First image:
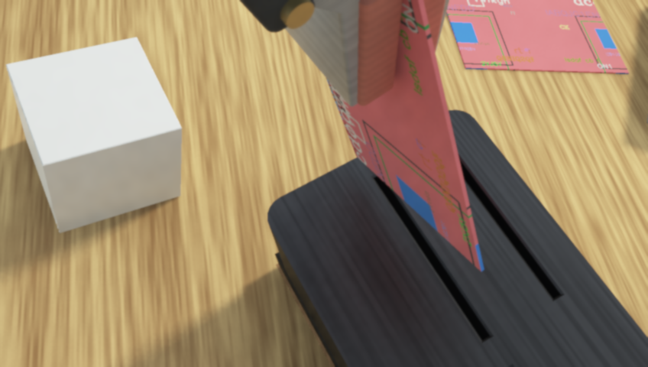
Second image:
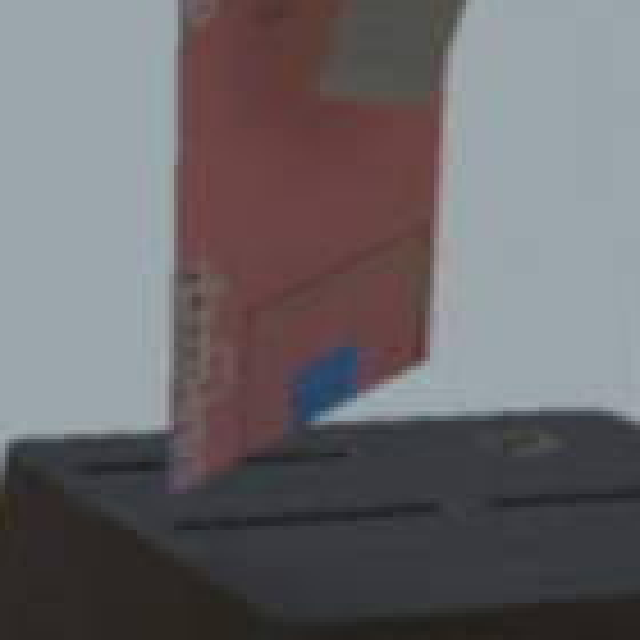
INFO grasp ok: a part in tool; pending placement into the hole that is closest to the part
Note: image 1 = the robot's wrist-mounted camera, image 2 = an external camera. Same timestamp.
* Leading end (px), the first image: (413, 207)
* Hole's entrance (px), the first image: (428, 251)
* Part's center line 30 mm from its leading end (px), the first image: (388, 129)
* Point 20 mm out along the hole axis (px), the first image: (432, 221)
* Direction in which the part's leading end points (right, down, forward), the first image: [0.29, 0.63, 0.72]
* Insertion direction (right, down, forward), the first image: [0.08, 0.46, 0.89]
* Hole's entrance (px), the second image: (314, 515)
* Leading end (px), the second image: (301, 425)
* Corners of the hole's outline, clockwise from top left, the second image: (167, 522), (442, 502), (453, 509), (178, 529)
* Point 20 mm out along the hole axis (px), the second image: (344, 391)
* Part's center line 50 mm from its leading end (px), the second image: (314, 125)
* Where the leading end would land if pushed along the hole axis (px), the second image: (279, 519)
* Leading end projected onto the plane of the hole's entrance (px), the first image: (412, 230)

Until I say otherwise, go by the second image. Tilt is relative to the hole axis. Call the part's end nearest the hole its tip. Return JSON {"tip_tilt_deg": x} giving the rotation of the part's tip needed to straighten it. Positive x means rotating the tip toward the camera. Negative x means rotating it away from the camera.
{"tip_tilt_deg": 16}

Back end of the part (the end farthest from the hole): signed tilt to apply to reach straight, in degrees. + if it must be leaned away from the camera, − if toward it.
16°

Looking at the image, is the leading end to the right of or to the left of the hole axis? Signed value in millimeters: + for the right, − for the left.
-4.9

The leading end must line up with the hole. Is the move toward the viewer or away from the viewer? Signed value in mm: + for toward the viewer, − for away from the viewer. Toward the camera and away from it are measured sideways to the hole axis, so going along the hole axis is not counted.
-5.7

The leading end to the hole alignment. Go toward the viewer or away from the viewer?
Away

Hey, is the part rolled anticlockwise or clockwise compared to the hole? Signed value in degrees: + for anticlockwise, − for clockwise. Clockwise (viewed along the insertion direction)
+7

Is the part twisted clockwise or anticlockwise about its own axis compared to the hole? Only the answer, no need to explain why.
Anticlockwise
